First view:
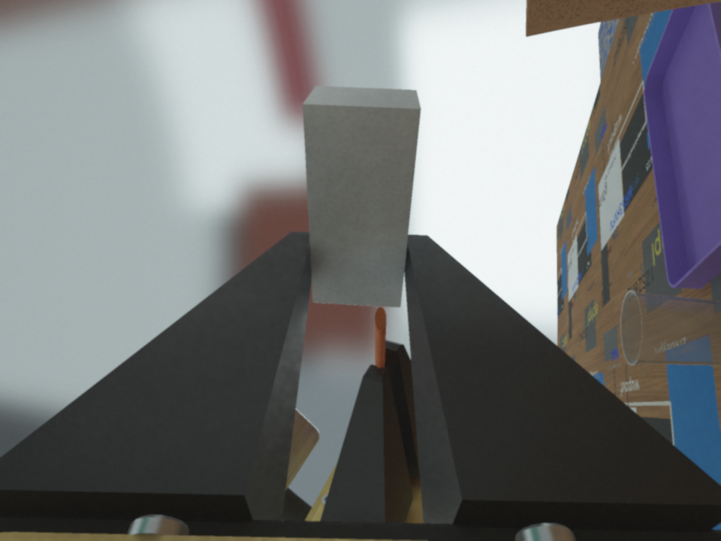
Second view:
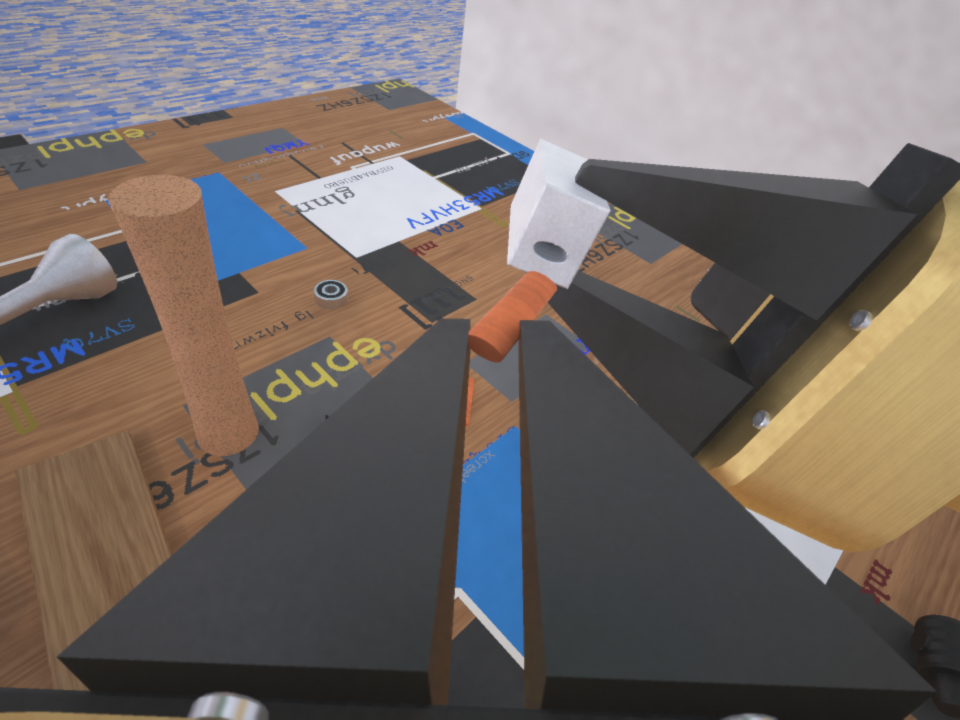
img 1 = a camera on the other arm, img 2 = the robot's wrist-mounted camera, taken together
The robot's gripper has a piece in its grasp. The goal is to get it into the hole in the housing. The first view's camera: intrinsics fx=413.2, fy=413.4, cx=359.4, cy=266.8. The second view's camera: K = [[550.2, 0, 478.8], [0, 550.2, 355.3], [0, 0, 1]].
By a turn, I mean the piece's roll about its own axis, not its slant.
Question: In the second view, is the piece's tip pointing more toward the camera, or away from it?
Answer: Away

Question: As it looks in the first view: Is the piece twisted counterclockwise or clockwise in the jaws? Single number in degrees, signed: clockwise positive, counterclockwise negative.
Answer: -24

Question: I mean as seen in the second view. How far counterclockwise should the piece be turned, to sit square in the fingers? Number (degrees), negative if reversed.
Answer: 24

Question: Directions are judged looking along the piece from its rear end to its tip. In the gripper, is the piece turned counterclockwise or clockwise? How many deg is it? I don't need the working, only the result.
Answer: Clockwise, 24°

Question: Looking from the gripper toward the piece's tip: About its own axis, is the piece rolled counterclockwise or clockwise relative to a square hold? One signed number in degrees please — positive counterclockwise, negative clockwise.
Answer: -24
